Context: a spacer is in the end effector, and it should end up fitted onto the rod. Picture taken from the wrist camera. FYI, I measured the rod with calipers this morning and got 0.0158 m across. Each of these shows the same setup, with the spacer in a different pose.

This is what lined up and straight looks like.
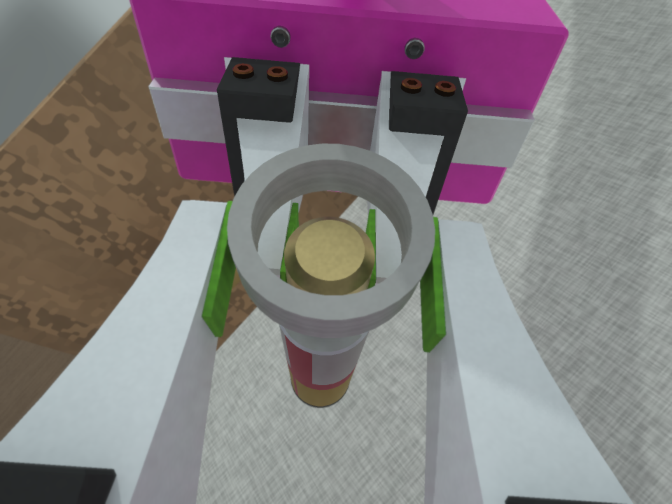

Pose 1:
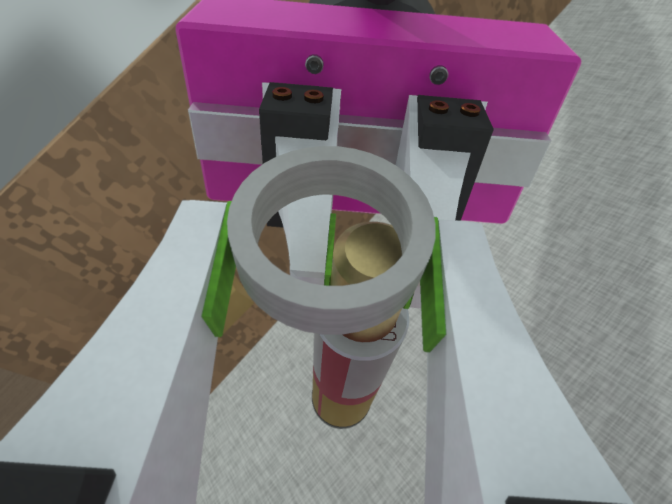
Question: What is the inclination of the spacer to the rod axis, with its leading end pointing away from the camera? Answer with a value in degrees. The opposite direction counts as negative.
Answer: -0.9

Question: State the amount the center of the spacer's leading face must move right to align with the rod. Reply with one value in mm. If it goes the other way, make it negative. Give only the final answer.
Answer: 8.2
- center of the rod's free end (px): (377, 249)
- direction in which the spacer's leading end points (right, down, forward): [-0.05, 0.57, 0.82]
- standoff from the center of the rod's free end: 3.2 mm

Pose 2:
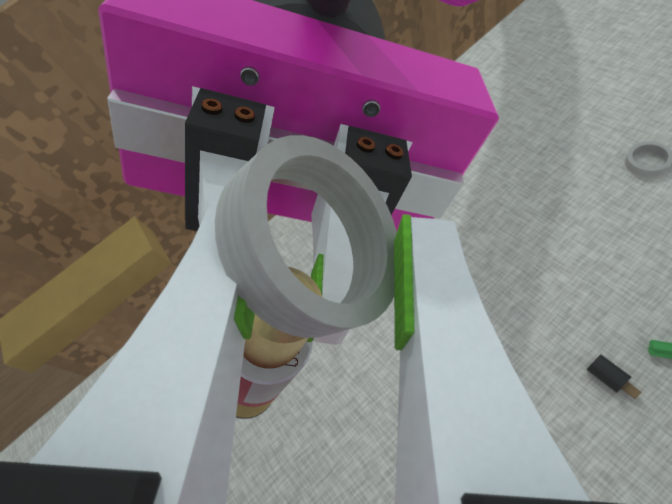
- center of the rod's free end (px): (285, 299)
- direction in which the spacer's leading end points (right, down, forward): [-0.66, 0.32, 0.68]
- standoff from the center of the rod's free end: 13.3 mm

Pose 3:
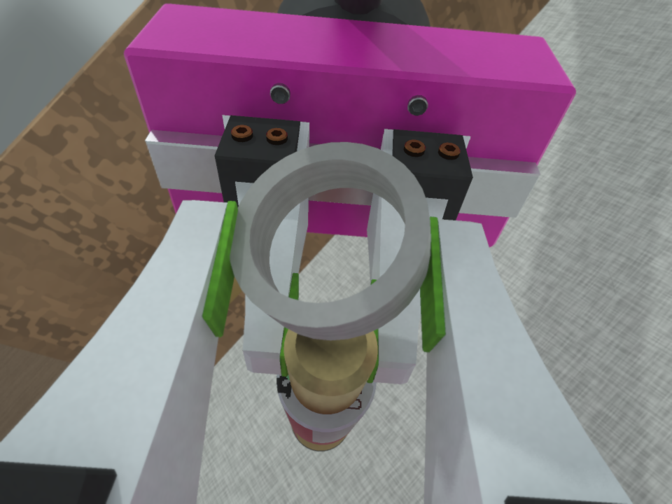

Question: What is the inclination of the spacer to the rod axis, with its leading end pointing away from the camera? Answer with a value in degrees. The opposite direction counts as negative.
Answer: 5.7
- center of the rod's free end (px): (331, 343)
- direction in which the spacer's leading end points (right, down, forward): [0.22, 0.40, 0.89]
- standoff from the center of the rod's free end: 5.2 mm

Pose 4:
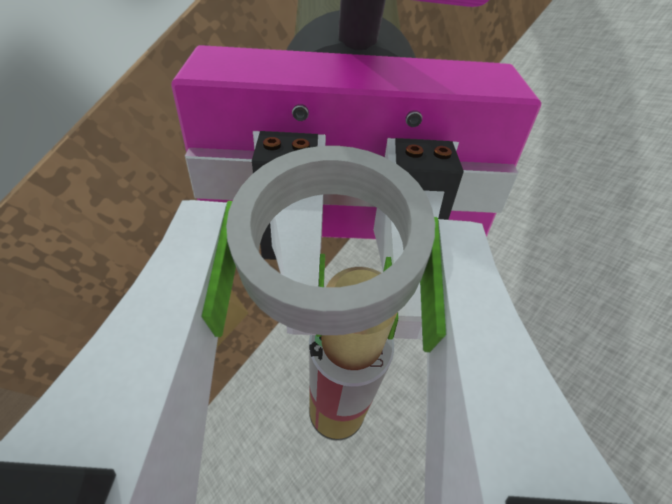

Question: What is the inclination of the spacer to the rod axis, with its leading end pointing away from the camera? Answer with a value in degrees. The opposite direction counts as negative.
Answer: 0.4

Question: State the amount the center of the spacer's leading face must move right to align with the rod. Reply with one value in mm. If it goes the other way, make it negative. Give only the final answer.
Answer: 6.9
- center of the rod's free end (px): (362, 294)
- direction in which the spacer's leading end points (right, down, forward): [0.00, 0.55, 0.83]
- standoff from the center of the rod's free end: 17.3 mm

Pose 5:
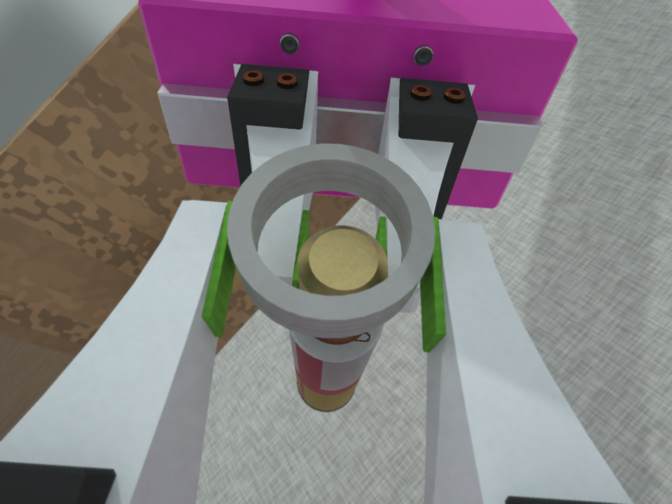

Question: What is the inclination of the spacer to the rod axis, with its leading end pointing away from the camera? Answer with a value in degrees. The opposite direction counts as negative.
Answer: 0.1

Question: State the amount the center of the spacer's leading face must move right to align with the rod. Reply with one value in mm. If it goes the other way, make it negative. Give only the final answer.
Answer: 2.5
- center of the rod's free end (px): (343, 258)
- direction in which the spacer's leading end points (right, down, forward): [-0.05, 0.48, 0.88]
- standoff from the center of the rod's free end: 1.0 mm

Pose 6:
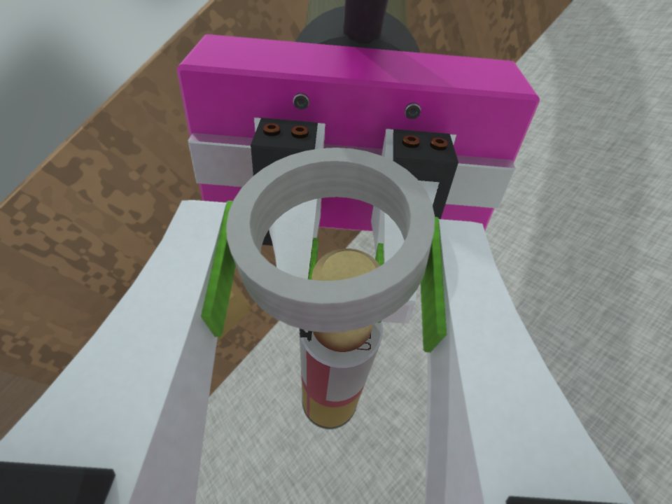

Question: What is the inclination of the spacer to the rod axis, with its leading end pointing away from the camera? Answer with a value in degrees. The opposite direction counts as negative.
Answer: -2.9

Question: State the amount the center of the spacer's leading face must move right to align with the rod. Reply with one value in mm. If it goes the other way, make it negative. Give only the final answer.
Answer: 3.7
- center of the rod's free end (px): (349, 274)
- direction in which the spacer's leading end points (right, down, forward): [0.04, 0.61, 0.79]
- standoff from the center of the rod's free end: 17.1 mm

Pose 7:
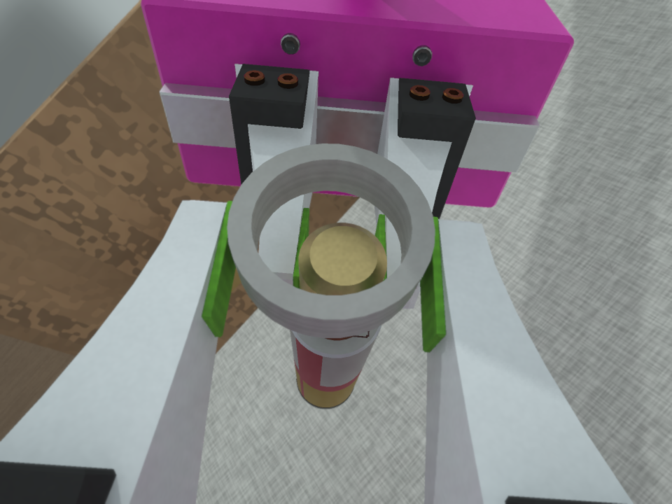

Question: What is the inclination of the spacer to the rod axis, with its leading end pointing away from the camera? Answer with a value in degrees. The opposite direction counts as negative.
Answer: -0.1

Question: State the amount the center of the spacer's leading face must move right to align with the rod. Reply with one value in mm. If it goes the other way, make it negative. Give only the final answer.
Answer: 2.5
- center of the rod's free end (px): (343, 254)
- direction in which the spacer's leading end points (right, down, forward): [-0.06, 0.48, 0.88]
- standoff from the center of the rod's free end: 1.9 mm
